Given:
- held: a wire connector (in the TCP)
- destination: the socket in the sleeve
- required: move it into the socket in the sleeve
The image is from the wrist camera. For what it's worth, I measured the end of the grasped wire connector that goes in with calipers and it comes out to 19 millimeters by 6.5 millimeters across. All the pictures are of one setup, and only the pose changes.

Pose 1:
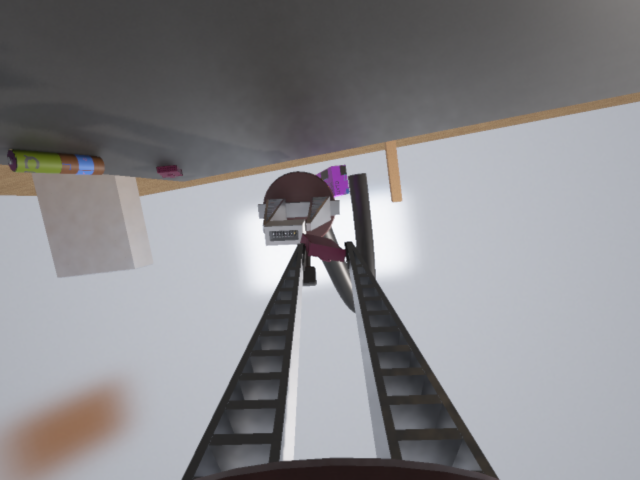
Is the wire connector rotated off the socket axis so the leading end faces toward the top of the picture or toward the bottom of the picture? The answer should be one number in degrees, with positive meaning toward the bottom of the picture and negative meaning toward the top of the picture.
-1

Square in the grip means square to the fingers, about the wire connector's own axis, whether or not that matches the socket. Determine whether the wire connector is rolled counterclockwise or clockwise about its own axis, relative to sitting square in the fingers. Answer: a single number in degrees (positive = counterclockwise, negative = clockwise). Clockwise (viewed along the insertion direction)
-17

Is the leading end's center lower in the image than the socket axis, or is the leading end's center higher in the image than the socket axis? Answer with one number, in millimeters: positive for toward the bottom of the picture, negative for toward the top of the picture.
1
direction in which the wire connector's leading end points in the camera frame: [-0.23, -0.23, 0.95]

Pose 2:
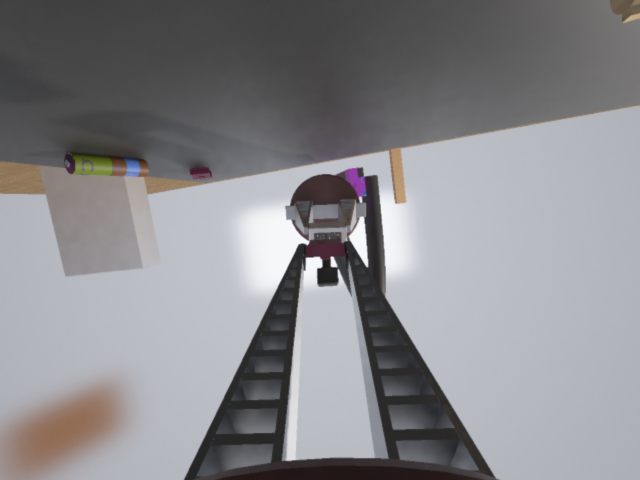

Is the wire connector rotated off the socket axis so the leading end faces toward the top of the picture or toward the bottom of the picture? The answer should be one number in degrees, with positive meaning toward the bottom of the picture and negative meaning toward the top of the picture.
7

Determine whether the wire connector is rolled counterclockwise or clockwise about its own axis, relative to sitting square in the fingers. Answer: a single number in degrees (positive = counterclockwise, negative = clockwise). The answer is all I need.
0

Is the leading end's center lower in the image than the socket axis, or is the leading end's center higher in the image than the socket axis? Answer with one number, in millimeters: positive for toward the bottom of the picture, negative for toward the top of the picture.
0
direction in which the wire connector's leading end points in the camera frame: [0.03, -0.11, 0.99]

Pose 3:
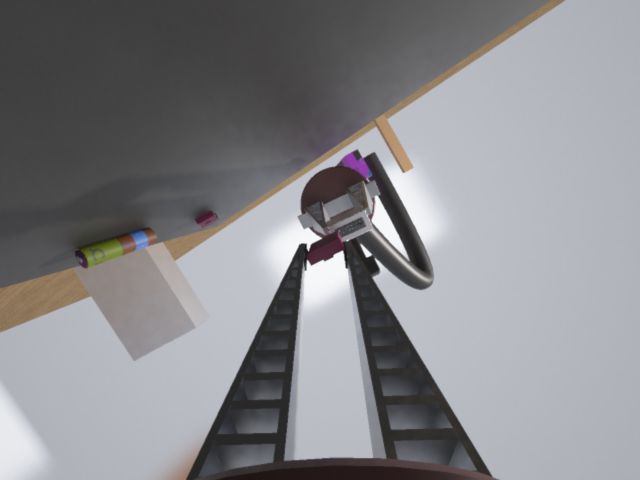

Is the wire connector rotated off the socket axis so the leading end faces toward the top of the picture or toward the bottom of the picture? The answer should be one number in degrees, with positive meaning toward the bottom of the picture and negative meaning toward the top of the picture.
1

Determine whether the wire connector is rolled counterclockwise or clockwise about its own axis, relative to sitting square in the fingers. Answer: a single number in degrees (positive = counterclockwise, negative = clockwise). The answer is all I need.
24

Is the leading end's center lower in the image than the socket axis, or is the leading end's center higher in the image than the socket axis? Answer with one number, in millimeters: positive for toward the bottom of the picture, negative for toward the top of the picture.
8
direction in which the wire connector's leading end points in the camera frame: [0.06, -0.20, 0.98]

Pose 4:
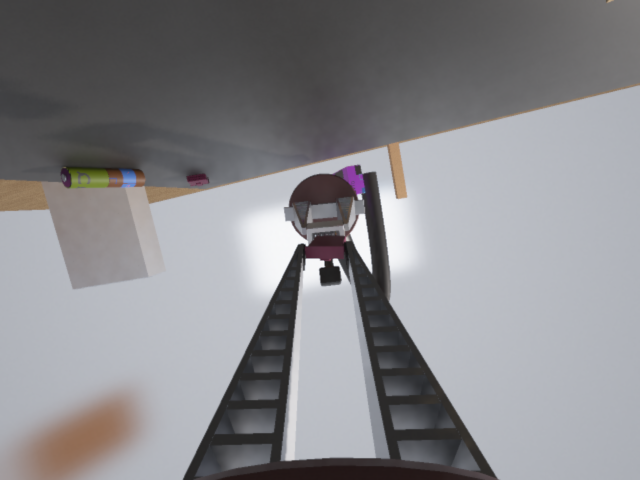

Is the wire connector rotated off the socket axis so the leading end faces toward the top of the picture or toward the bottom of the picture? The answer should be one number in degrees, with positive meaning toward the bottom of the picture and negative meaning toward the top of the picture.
-1

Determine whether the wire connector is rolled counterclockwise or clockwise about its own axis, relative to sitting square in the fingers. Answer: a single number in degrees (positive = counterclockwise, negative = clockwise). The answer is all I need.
0

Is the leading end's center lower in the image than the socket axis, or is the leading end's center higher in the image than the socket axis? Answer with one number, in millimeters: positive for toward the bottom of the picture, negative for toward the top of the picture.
-1
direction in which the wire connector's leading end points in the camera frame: [0.17, -0.23, 0.96]

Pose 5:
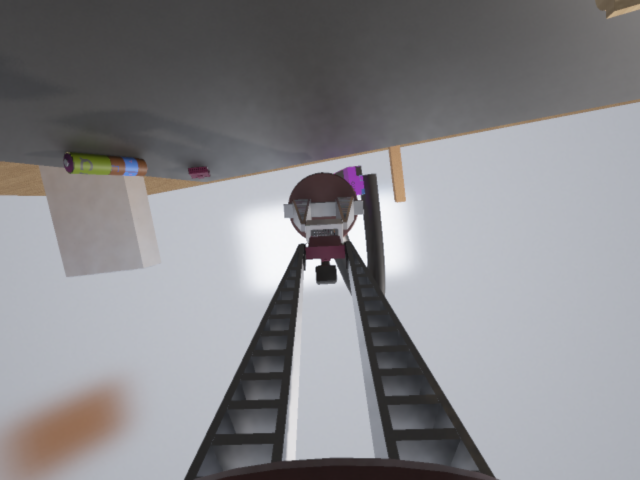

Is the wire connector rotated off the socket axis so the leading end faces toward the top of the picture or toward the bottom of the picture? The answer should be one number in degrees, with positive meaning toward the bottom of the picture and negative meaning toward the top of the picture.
0

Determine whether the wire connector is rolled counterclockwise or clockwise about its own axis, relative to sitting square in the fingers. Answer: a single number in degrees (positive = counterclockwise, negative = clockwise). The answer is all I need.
0

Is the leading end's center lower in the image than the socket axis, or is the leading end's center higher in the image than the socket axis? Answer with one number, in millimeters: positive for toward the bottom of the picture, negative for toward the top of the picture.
0
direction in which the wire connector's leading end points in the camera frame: [0.02, -0.22, 0.97]

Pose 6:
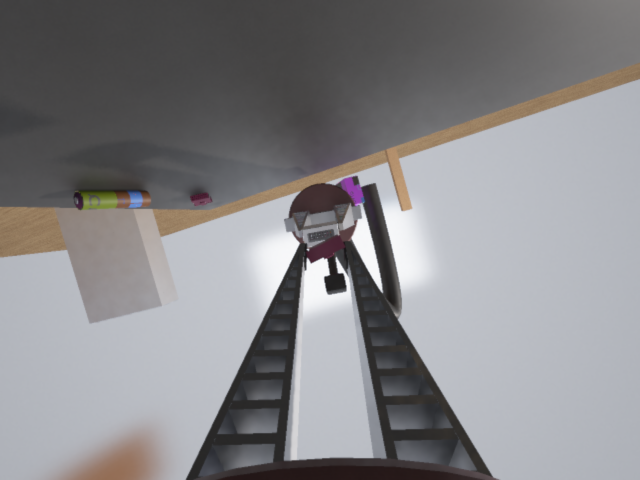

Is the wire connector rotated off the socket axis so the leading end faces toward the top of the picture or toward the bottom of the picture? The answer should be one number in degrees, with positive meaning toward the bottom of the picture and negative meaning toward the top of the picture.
5

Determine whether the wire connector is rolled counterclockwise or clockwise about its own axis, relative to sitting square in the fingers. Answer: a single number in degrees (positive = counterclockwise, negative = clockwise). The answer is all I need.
24

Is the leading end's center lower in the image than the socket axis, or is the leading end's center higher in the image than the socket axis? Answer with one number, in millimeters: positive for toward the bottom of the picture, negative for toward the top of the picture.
2
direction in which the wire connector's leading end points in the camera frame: [0.06, -0.07, 1.00]

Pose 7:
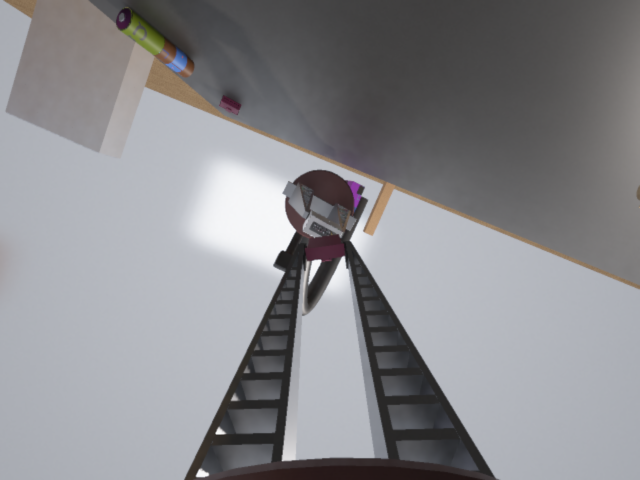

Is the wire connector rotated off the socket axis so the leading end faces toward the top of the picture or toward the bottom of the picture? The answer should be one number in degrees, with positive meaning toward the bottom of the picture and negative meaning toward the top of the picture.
1

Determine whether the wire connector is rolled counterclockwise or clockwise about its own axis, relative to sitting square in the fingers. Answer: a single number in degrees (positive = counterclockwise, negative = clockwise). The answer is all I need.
5

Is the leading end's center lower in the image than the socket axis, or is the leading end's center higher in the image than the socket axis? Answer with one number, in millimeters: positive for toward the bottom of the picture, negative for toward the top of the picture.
0
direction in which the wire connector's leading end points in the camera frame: [0.02, -0.22, 0.97]

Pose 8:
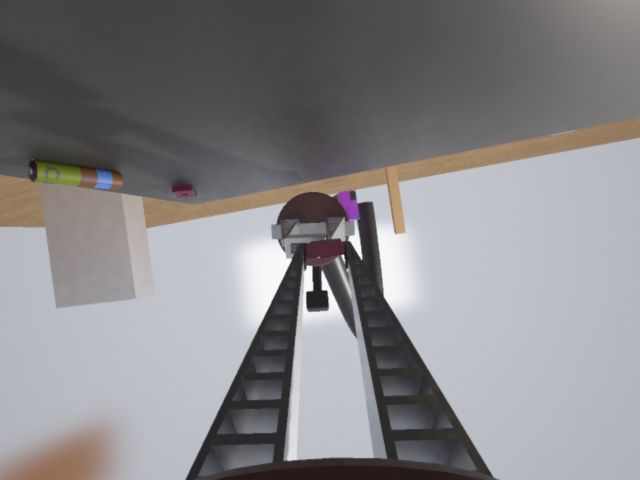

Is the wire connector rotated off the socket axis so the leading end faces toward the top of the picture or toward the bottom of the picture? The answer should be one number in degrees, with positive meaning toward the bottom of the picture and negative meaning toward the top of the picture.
1

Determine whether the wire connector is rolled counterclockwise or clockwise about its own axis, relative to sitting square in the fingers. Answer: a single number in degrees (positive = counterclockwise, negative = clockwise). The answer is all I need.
4

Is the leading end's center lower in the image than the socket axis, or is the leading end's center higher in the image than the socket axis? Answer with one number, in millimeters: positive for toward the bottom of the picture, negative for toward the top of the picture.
-2
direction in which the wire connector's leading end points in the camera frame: [0.04, -0.09, 1.00]
